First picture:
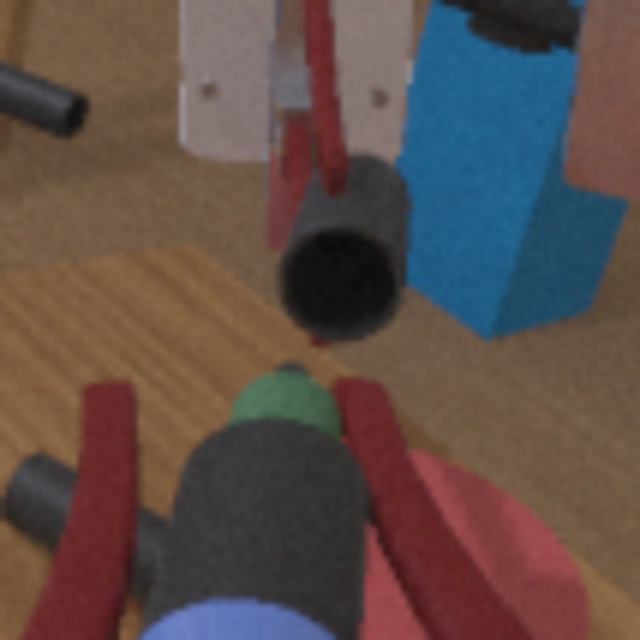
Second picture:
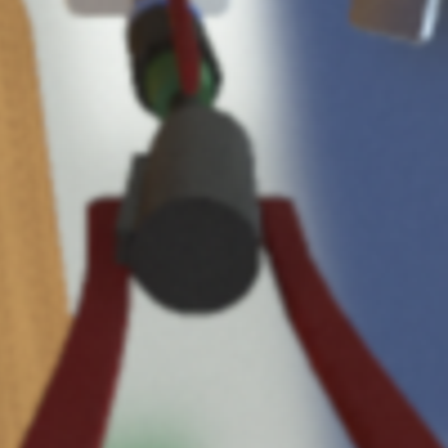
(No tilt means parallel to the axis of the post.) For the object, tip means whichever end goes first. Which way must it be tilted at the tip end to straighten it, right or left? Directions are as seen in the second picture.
left
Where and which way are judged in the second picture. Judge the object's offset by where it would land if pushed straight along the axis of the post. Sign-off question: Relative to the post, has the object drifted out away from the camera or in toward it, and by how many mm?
In toward the camera, 5 mm
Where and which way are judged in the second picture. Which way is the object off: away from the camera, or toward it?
toward
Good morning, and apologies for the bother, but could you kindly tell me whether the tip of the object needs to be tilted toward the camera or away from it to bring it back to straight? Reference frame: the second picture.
Toward
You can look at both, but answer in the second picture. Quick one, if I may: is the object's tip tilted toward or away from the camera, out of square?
Away
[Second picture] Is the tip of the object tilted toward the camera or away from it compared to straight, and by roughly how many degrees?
Away from the camera, 4°
